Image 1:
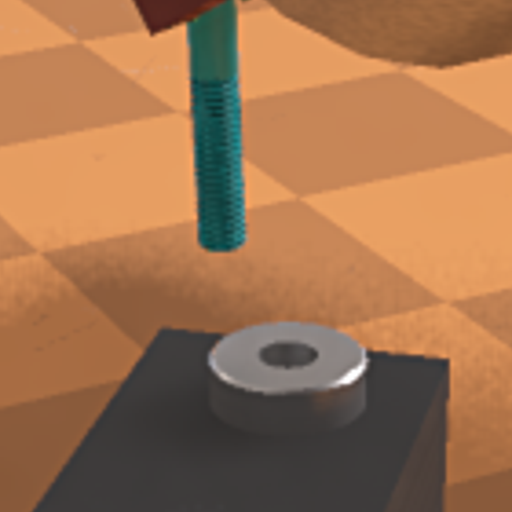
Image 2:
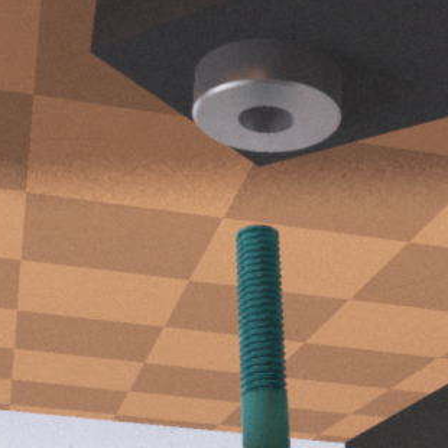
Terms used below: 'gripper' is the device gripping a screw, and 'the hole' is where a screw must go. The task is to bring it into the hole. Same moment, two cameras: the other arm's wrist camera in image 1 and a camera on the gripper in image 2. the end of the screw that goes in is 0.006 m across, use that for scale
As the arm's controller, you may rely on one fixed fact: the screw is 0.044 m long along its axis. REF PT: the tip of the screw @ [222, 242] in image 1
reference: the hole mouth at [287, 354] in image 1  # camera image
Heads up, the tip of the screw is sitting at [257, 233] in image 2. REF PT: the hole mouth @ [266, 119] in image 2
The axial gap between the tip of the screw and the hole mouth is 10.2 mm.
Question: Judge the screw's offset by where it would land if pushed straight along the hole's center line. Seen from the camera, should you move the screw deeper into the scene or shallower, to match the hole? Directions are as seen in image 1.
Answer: Shallower

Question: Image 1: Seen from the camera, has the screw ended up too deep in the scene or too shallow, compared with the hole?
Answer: Too deep

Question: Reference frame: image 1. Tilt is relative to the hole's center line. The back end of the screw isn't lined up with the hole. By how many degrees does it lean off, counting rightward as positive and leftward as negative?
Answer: -2°

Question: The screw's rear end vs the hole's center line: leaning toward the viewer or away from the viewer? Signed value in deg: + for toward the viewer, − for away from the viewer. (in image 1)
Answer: 5

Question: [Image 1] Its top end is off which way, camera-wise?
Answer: Toward the camera.
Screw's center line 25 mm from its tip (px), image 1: [213, 49]
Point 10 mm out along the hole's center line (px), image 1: [288, 277]
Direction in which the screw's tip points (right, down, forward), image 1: [0.07, 0.82, 0.57]
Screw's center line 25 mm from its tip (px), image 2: [265, 417]
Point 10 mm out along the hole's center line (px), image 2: [263, 192]
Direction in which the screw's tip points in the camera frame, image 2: [-0.02, -0.90, 0.44]
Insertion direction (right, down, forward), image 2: [0.06, -0.92, 0.39]
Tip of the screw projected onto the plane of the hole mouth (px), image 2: [260, 164]
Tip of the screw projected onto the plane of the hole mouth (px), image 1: [223, 318]

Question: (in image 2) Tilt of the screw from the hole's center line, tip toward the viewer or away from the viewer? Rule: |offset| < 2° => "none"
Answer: Away

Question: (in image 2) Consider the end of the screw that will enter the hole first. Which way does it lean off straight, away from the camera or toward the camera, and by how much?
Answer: Away from the camera, 3°
